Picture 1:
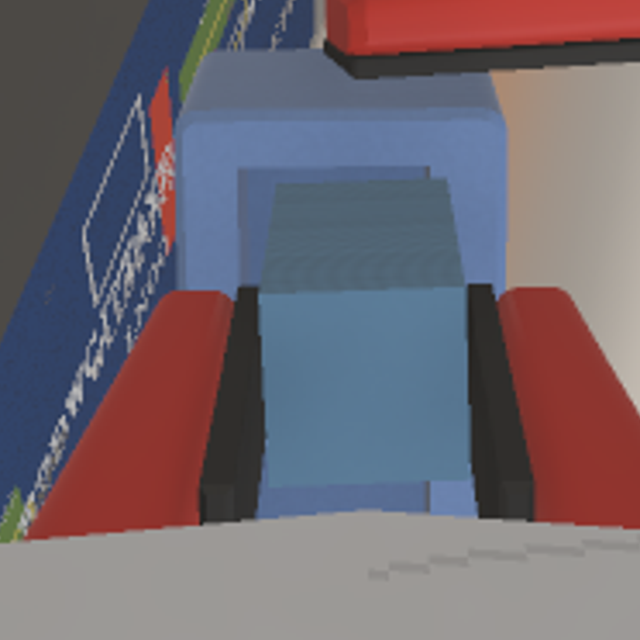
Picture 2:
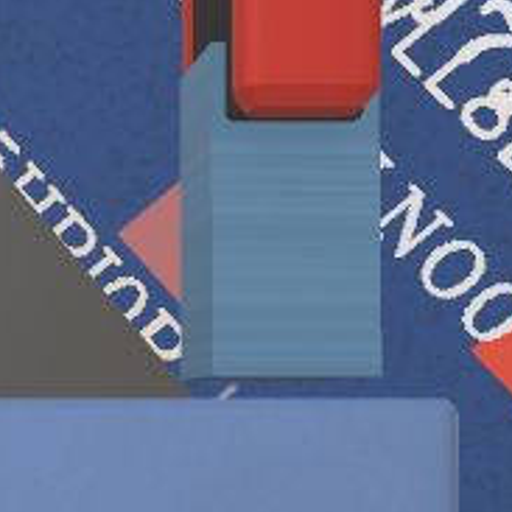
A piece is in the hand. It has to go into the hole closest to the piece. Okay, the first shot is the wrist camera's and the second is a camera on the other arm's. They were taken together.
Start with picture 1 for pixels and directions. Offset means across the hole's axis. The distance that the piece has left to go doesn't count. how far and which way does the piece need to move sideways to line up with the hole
3 mm left

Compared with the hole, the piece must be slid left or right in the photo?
Left
